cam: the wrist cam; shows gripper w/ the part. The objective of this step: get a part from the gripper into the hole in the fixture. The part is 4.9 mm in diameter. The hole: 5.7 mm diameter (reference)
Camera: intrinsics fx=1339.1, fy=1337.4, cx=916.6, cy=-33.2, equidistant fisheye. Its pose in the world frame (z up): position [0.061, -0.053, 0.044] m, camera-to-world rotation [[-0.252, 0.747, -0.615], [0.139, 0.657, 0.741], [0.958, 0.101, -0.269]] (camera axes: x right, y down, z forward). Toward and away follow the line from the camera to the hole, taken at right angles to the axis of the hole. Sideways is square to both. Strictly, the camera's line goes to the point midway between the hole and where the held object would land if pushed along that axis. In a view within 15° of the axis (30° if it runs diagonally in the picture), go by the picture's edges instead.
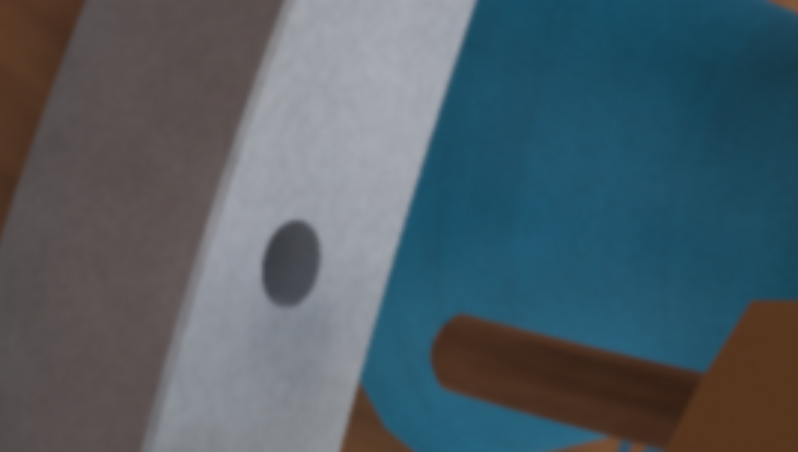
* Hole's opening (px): (291, 264)
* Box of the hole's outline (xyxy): [261, 219, 320, 308]
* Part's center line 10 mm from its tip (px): (587, 387)
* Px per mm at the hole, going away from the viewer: 10.0

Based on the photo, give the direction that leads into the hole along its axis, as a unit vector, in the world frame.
[0.00, 0.00, -1.00]
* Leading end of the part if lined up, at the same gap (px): (424, 302)
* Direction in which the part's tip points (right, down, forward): [-0.96, -0.10, 0.27]

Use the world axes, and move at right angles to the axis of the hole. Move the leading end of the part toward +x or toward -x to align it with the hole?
-x

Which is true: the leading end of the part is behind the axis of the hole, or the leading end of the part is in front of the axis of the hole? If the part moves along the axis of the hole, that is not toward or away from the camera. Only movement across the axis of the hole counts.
Behind

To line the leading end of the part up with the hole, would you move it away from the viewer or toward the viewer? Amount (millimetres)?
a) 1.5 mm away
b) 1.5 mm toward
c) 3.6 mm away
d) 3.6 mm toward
d

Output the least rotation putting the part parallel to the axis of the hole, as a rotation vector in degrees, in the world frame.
[0, 0, 0]
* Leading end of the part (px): (446, 349)
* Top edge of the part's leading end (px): (452, 323)

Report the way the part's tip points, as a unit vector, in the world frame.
[0.00, 0.00, -1.00]
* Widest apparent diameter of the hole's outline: 90 px
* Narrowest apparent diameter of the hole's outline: 57 px
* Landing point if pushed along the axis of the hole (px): (315, 310)
